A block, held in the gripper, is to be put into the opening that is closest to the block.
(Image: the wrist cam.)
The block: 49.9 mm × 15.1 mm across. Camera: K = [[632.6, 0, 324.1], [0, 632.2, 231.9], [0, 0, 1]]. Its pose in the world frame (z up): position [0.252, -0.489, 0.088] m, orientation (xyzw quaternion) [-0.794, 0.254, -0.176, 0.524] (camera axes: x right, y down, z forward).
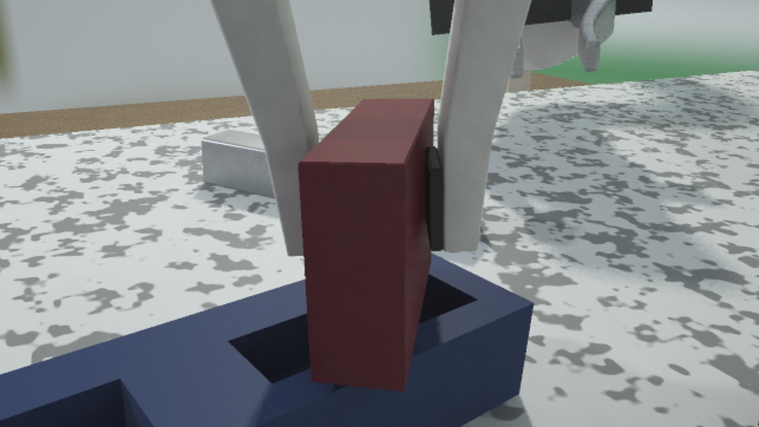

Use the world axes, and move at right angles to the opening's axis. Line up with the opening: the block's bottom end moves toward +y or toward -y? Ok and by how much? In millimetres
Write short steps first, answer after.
Move to the right ≈ -4.0 mm, along [0.75, -0.66, 0.00]
Move further from the camera ≈ 0.3 mm, along [0.66, 0.75, 0.00]
y: -4.0 × -0.66 + 0.3 × 0.75 = 2.9 mm
Final answer: +y, 2.9 mm
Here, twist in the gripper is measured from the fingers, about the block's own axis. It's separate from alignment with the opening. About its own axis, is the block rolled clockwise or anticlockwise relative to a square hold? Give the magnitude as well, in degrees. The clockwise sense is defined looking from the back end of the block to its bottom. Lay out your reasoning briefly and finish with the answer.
Across its bottom, its midline runs from (343, 309) to (420, 315)
Square in the fingers, that would run from (342, 312) to (420, 312)
So it's rolled about 8° clockwise
Final answer: Clockwise, 8°
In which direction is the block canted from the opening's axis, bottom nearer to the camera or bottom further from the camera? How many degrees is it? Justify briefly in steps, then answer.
If it were straight, the block would be seen about 60° from end-on
It's seen about 61° from end-on
Its back end leans 61 - 60 = 1° further from the camera, so its bottom points nearer to the camera
Final answer: Nearer, 1°
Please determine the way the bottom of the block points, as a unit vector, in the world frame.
[0.03, -0.05, -1.00]
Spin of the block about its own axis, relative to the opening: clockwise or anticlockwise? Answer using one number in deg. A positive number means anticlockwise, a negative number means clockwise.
40
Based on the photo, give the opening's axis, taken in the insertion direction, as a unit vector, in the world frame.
[0.00, 0.00, -1.00]
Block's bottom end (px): (381, 312)
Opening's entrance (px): (360, 319)
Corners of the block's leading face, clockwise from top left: (365, 258), (431, 262), (404, 393), (311, 383)
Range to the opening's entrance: 12.6 cm
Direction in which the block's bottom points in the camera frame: [0.04, 0.93, 0.37]
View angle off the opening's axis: 59°
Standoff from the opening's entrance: 1.9 mm
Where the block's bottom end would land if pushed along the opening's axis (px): (380, 321)
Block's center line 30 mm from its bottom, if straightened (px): (389, 164)
